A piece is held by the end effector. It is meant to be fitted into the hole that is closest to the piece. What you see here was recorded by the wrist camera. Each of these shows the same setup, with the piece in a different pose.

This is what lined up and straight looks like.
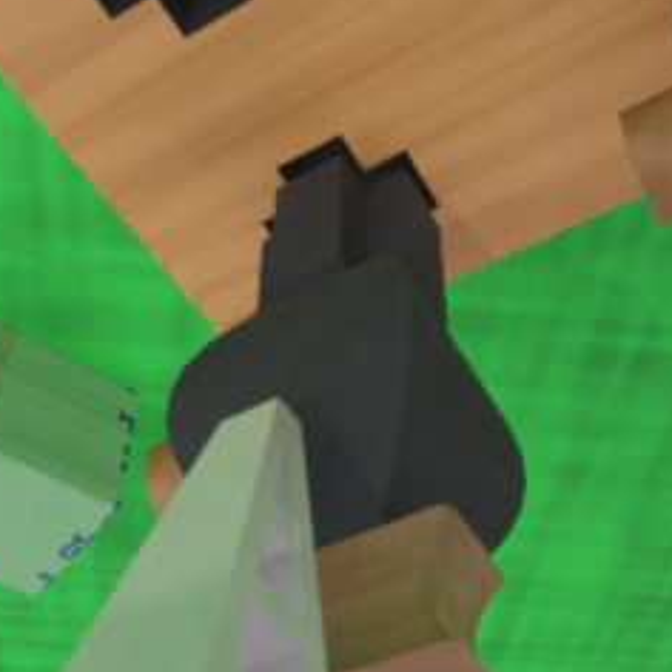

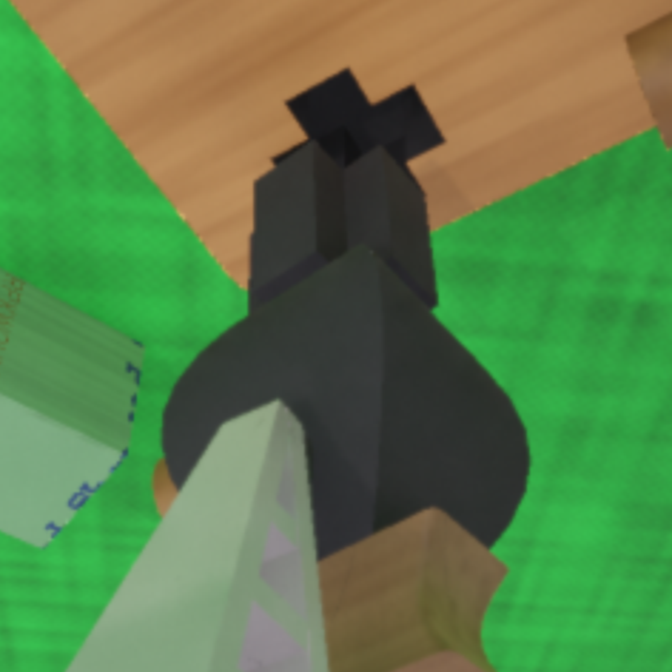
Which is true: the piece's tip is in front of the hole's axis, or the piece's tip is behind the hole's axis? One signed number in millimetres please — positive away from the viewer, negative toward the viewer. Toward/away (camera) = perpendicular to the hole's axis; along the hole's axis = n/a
1
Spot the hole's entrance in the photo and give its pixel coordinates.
[357, 150]

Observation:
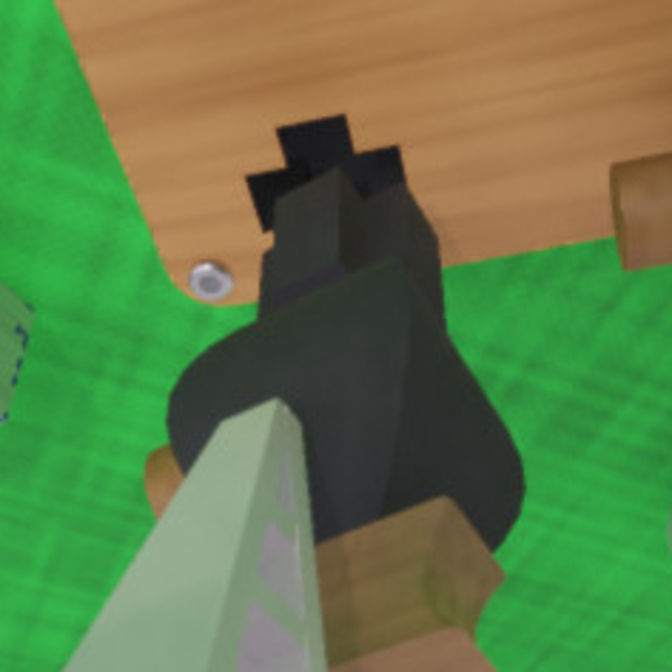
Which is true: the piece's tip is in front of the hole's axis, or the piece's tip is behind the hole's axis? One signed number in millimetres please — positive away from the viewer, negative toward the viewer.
-1
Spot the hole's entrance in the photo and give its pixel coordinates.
[328, 190]

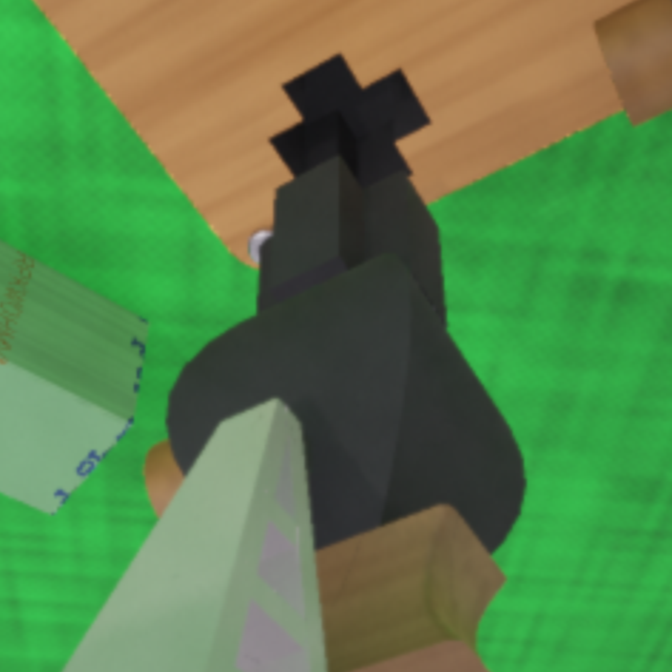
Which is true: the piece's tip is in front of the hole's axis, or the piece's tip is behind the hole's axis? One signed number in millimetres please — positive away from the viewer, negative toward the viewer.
0
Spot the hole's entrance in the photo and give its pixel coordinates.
[349, 131]

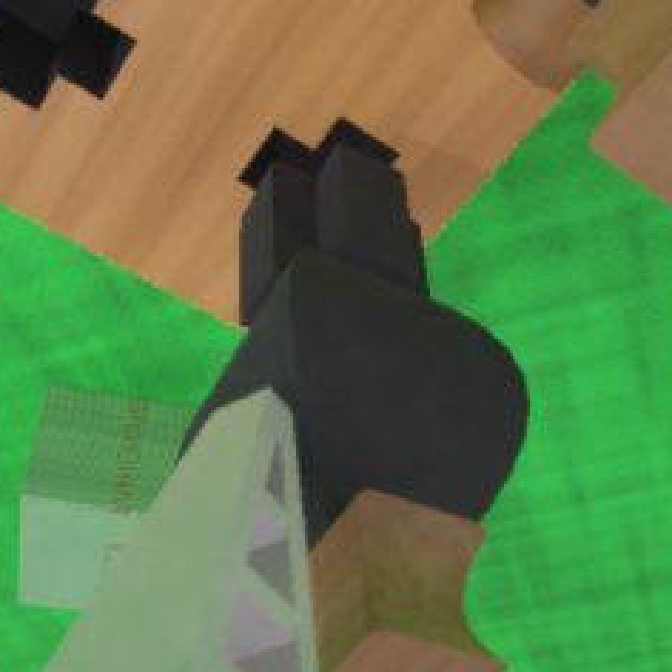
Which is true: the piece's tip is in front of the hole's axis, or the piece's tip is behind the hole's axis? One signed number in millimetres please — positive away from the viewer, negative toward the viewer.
-2
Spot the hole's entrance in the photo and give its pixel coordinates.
[323, 194]

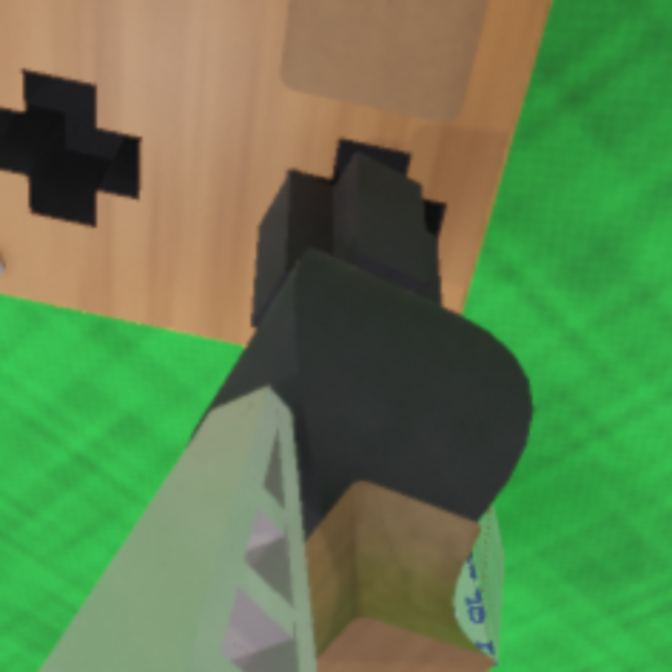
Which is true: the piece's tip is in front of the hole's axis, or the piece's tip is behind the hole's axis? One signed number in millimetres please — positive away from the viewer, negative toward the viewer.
-2
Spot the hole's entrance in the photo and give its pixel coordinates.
[361, 217]

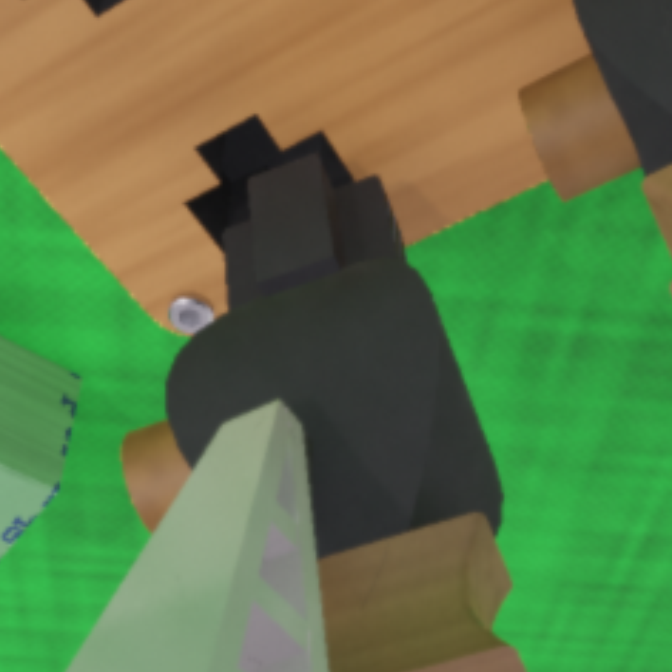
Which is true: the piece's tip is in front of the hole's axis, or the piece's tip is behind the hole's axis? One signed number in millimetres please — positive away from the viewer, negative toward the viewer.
0
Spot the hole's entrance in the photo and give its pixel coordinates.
[270, 194]

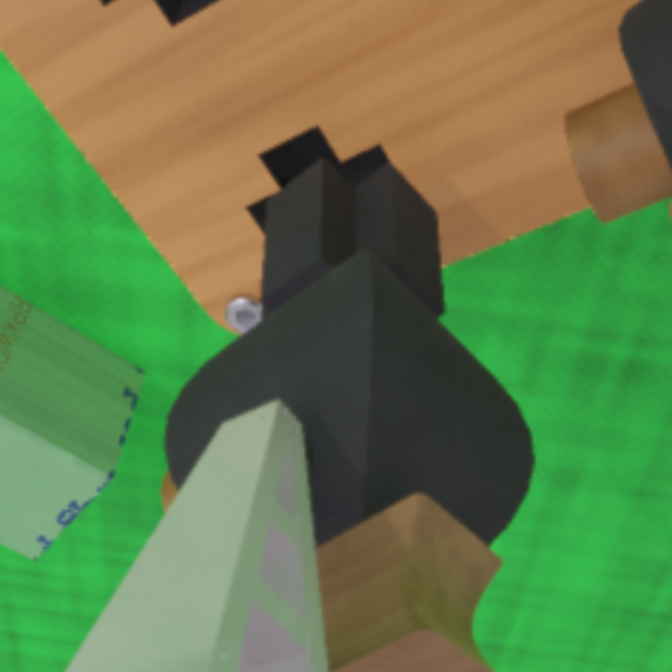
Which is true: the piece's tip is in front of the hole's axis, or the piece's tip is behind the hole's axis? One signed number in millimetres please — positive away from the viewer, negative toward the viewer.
-4
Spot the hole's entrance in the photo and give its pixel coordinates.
[328, 203]
